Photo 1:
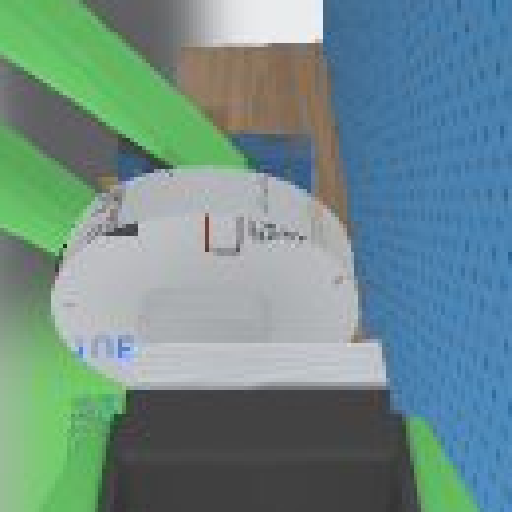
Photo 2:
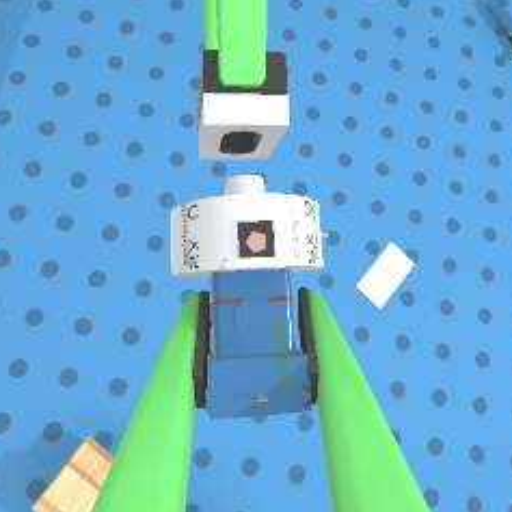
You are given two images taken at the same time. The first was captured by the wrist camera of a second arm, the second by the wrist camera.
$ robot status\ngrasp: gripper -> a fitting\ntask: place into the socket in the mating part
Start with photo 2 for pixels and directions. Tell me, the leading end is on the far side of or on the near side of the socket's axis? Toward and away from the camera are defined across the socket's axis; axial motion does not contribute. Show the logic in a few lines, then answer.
Photo 2: leading end at (243, 183), socket at (239, 143)
Photo 1: leading end at (203, 340), socket at (257, 401)
Let g be the gap along the axis, d the offset away from photo 2's camera, and s the offset to the right in photo 2
s ≈ 0.8 mm
In photo 2 it looks 12.1 mm out along the axis: 0.96 g + 0.28 d = 12.1
In photo 1 it looks -9.7 mm across the axis (right is positive): 0.99 d - 0.12 s = -9.7
Solving: g = 15.4 mm, d = -9.7 mm
Final answer: near side
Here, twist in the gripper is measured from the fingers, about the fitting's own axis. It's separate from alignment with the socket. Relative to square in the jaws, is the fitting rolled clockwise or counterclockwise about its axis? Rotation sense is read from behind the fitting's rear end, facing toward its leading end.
clockwise
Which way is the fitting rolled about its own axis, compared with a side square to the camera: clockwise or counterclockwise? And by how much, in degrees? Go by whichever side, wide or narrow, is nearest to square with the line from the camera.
clockwise, 5°
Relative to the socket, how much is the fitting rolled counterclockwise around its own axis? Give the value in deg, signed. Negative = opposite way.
2
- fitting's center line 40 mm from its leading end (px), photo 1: (212, 222)
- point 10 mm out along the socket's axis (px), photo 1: (257, 361)
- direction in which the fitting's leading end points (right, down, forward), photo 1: [0.01, 0.45, -0.89]
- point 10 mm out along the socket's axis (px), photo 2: (240, 173)
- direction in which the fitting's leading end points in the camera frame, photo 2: [-0.05, -0.97, 0.25]
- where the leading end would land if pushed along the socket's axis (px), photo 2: (241, 134)
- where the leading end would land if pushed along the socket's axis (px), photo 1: (199, 400)
